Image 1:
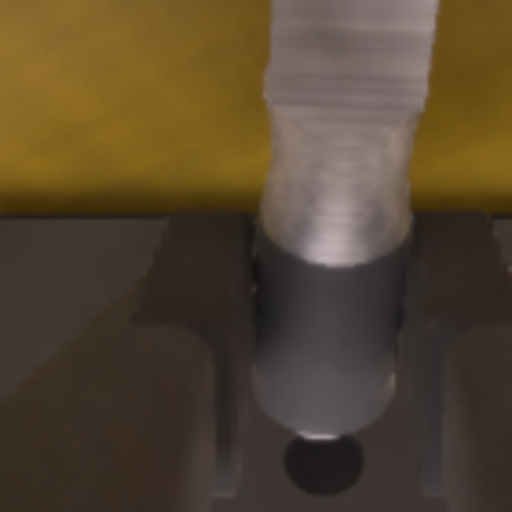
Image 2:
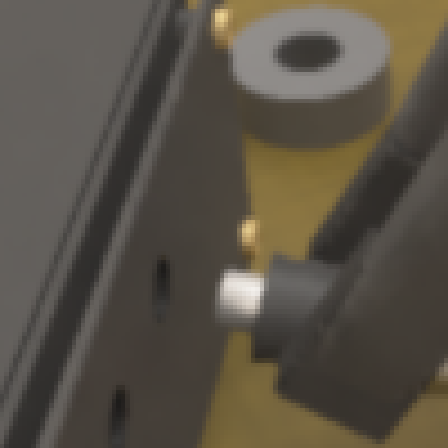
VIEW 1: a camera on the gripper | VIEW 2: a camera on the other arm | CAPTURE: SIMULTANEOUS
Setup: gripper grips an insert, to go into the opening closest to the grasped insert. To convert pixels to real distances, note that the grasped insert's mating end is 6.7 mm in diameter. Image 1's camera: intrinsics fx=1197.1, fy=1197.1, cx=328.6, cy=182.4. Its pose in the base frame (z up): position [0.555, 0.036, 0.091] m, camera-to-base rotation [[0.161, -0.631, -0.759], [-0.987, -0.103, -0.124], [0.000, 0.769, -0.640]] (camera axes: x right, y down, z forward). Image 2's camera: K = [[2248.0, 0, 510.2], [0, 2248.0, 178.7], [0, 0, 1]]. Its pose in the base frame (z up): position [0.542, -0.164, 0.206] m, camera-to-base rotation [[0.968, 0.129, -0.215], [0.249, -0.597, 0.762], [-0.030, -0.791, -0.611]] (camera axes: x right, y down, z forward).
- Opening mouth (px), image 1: (324, 458)
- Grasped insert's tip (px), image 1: (319, 412)
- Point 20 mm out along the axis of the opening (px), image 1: (323, 351)
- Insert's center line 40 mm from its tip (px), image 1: (347, 66)
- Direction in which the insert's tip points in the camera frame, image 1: [-0.06, 0.77, 0.64]
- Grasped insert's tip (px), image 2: (222, 298)
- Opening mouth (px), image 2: (162, 290)
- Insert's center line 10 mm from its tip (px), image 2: (305, 316)
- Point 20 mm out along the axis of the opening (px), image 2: (330, 296)
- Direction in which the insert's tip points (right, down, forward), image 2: [-0.98, -0.21, 0.02]
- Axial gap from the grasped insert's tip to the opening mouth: 7 mm
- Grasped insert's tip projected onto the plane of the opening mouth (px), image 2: (164, 296)
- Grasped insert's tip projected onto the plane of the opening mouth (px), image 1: (320, 446)

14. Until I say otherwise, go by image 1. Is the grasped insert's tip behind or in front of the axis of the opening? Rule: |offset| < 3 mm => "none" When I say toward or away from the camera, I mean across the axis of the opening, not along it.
none

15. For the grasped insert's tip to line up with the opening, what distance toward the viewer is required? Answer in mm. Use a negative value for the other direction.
1

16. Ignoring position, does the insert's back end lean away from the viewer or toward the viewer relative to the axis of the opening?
Away

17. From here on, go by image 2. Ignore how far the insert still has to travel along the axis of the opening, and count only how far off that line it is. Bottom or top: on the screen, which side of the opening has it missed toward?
bottom

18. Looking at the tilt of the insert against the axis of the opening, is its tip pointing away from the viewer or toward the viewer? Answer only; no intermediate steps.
Toward

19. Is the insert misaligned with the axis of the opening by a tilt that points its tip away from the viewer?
No
